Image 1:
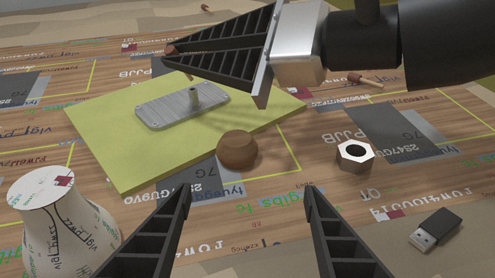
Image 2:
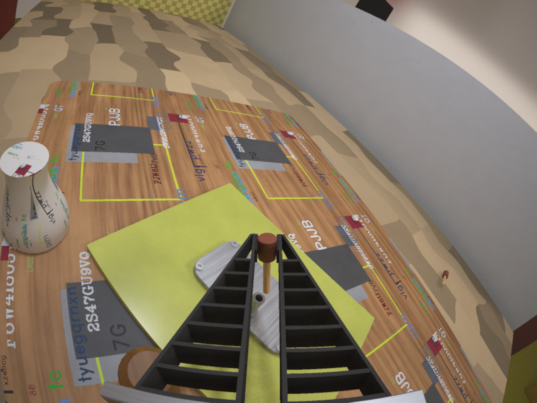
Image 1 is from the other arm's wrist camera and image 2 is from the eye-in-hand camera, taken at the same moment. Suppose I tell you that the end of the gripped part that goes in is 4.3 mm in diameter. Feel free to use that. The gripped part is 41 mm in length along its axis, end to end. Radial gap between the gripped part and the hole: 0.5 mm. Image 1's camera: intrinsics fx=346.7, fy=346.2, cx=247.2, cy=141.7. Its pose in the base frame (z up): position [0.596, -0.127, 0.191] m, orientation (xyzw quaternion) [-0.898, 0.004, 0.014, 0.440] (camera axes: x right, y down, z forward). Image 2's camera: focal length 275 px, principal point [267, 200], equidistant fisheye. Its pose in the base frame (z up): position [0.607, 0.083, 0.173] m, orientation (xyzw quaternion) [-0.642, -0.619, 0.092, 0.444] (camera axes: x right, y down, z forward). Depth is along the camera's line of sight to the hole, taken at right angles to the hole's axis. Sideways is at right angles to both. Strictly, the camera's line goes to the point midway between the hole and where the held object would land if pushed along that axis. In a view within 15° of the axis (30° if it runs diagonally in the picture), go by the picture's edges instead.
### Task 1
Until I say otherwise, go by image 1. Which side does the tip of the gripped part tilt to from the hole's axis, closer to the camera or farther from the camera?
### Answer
Farther
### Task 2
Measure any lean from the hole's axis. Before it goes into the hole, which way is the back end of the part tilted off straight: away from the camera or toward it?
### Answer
The back end is tilted 17° toward the camera.
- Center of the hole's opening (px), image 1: [192, 89]
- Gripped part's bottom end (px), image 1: [191, 79]
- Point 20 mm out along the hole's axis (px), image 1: [189, 70]
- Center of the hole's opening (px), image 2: [259, 297]
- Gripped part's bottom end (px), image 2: [266, 291]
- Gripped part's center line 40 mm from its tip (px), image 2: [267, 239]
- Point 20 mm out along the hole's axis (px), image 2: [273, 283]
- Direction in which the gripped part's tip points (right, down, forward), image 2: [-0.01, 0.88, 0.47]
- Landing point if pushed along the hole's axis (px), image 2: [259, 298]
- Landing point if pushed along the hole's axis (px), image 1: [193, 89]
